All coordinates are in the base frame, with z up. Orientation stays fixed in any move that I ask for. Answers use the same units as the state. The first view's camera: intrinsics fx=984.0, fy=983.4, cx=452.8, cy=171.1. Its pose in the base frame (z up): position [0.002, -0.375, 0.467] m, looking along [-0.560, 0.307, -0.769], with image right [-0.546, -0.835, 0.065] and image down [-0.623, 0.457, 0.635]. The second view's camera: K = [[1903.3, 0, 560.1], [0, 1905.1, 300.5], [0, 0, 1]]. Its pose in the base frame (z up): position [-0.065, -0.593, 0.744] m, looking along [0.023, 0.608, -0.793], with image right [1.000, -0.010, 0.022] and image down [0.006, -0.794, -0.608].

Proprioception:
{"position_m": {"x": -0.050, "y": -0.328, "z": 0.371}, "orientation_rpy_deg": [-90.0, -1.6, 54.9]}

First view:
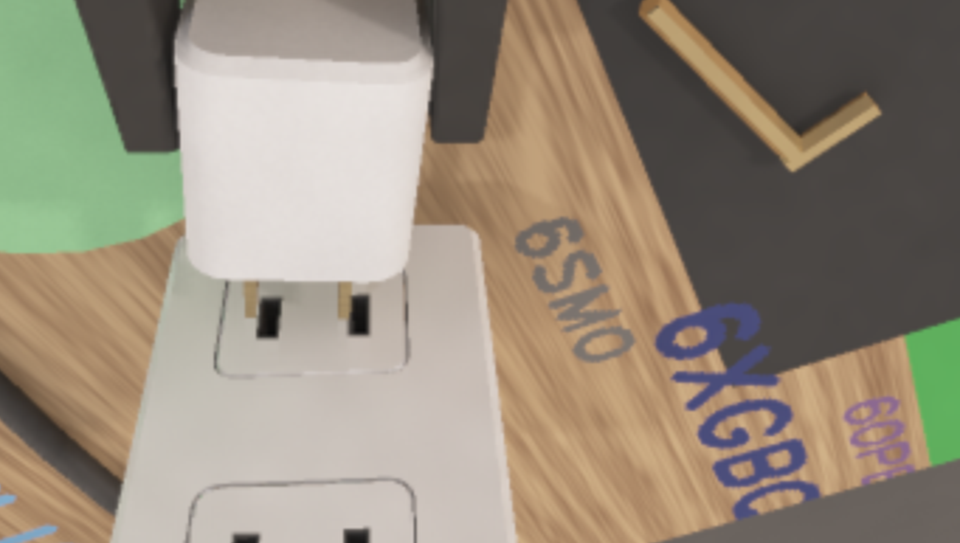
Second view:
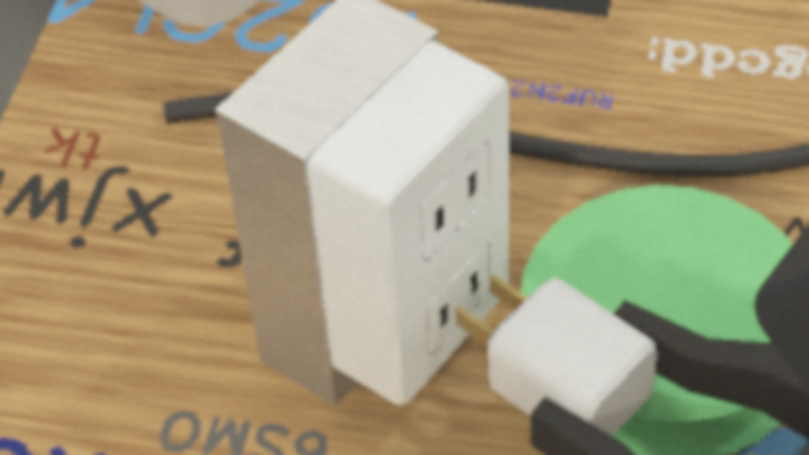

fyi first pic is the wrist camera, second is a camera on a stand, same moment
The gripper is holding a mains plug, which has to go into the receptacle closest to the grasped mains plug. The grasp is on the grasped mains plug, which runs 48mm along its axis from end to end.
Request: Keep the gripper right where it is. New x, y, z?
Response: {"x": -0.050, "y": -0.328, "z": 0.371}
